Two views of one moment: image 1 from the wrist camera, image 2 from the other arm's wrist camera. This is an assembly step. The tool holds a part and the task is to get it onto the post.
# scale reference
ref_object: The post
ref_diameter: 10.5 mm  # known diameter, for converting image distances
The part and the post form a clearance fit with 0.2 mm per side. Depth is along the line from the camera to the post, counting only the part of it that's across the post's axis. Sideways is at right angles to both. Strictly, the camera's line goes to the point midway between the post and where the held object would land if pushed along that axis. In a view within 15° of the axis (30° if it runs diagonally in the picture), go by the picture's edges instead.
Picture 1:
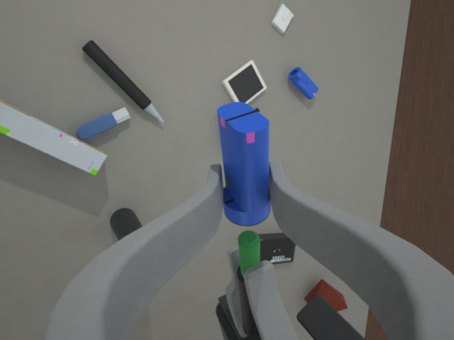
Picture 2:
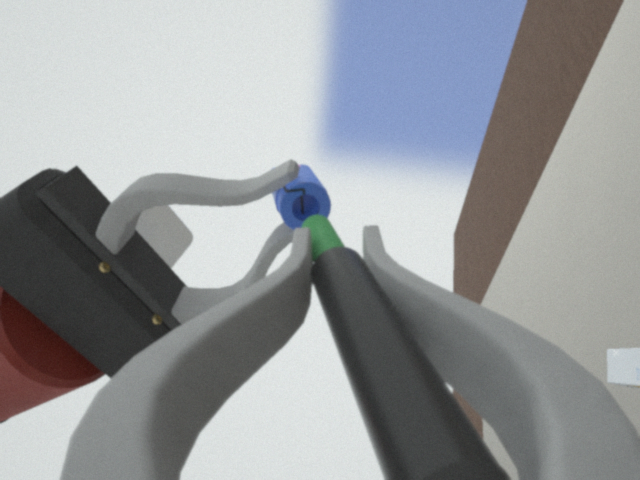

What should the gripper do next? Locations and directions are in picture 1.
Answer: It's lined up and straight, so push it straight on.

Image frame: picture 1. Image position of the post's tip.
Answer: [248, 236]

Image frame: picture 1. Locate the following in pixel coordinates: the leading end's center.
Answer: [247, 208]

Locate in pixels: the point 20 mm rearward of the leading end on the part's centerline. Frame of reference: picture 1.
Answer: [245, 173]

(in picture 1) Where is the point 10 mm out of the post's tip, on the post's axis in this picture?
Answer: [247, 223]

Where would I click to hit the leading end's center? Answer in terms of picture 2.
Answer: [305, 207]

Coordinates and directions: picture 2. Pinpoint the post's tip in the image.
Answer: [315, 227]

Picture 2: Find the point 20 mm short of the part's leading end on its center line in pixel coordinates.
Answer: [298, 192]

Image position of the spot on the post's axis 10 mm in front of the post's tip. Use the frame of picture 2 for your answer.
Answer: [310, 216]

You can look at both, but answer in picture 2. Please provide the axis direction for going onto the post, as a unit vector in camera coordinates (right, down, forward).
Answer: [0.19, 0.38, -0.90]

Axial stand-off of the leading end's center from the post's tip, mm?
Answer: 20.0 mm

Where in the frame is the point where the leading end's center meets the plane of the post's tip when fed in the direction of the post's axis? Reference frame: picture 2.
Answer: [315, 227]

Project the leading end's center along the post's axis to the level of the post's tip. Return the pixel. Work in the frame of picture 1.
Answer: [248, 236]
